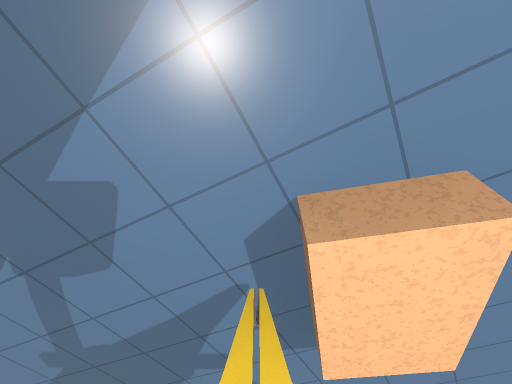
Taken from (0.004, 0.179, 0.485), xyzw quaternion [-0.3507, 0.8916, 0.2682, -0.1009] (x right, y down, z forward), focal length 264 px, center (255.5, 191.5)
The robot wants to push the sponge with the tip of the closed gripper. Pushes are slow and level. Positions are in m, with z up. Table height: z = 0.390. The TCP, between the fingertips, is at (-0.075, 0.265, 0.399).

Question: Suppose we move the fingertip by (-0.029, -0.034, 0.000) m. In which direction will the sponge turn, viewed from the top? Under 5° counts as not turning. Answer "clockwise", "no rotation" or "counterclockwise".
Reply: no rotation

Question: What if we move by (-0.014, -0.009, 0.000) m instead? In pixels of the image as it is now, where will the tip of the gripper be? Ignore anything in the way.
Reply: (288, 294)

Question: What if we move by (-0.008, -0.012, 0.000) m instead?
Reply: (284, 287)

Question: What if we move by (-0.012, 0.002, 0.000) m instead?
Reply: (270, 302)

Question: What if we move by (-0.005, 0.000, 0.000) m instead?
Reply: (263, 294)

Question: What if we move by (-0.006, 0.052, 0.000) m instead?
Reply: (205, 334)
